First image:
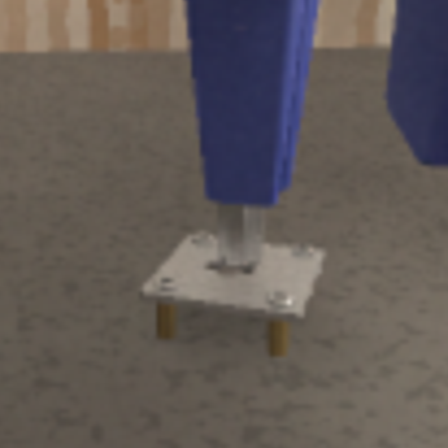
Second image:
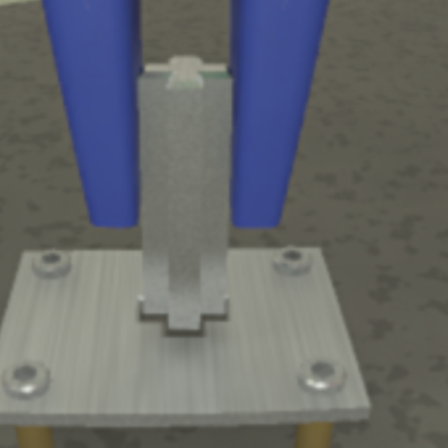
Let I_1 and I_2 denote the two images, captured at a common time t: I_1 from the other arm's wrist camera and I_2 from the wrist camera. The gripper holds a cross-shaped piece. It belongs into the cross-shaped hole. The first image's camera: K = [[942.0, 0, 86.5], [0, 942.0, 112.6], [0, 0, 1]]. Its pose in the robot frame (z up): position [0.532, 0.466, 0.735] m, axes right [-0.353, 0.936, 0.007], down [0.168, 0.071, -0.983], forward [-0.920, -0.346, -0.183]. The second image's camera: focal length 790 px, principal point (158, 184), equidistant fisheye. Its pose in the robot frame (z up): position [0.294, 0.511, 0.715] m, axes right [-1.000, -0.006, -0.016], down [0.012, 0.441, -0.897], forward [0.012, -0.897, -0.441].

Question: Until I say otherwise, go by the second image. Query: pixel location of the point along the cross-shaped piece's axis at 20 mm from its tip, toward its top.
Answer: (185, 182)
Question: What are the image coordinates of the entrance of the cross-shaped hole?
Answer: (183, 308)
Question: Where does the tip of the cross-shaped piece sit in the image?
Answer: (184, 309)
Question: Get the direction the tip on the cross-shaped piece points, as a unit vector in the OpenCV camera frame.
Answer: [0.01, 0.90, 0.43]
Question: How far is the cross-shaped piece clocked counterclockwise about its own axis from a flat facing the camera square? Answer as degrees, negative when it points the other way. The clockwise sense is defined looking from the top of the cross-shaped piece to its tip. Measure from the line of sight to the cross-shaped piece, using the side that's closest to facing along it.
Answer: 0
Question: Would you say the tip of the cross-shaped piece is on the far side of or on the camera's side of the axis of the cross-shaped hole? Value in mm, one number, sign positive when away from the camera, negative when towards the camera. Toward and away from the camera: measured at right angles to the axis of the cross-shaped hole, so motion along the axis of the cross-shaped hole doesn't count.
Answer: -3.0
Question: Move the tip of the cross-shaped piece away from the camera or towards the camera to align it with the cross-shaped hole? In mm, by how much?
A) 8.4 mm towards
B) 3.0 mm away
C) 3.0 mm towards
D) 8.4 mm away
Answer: B
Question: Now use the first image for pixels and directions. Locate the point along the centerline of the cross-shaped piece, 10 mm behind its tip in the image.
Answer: (240, 225)
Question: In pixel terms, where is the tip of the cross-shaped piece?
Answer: (239, 261)
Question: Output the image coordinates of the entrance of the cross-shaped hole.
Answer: (228, 266)
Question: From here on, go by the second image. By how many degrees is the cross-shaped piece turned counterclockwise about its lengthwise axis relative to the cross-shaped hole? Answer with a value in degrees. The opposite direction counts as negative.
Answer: -2
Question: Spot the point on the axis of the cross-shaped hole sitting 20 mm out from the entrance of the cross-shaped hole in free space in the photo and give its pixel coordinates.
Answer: (183, 186)
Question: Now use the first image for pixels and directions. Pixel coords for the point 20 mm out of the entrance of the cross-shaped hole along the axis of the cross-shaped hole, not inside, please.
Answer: (230, 195)
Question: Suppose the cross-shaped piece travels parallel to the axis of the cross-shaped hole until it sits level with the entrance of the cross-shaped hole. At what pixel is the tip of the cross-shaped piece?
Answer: (239, 268)
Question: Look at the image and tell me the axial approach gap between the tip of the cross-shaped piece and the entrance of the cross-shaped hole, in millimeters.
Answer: 1.9
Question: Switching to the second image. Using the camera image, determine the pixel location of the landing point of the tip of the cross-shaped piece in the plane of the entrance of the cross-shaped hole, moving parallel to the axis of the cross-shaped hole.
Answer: (184, 320)
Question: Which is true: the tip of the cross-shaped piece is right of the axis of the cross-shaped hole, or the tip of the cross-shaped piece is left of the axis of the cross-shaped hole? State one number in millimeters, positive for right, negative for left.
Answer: 0.1
